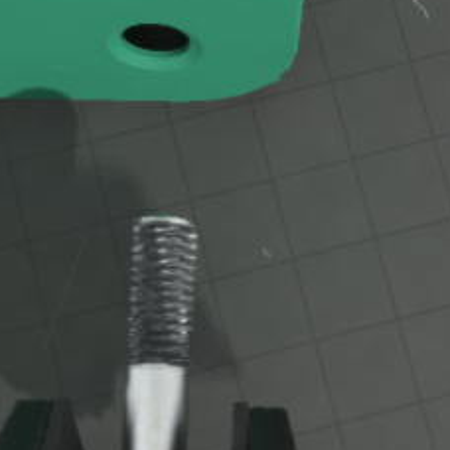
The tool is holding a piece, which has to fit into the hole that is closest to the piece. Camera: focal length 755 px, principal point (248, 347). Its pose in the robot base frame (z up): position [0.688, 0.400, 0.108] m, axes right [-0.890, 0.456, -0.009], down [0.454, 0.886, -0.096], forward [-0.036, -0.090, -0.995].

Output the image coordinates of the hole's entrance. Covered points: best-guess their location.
(155, 48)

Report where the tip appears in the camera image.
(165, 225)

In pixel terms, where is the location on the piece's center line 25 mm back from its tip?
(155, 429)

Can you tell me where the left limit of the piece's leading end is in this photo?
(134, 222)

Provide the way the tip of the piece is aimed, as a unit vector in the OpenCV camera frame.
[0.03, -0.99, 0.14]

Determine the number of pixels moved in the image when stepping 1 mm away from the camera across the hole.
3.8

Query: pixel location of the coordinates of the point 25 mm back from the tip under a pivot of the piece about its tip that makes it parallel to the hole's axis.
(158, 429)

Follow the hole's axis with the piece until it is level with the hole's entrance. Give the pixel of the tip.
(171, 47)

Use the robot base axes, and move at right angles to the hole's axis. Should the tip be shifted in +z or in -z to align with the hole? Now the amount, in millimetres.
-z, 0.2 mm

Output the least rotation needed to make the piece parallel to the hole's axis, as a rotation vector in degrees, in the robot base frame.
[-2, 1, 0]

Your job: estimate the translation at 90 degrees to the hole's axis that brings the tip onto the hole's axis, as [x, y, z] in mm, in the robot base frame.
[1.9, -1.0, -0.2]

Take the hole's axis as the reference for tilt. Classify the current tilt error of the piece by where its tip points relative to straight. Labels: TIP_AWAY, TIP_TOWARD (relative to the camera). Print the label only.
TIP_AWAY

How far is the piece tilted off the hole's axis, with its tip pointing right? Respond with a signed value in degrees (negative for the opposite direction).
1

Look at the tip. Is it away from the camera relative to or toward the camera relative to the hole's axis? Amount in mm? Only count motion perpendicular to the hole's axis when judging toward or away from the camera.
toward, 0.5 mm
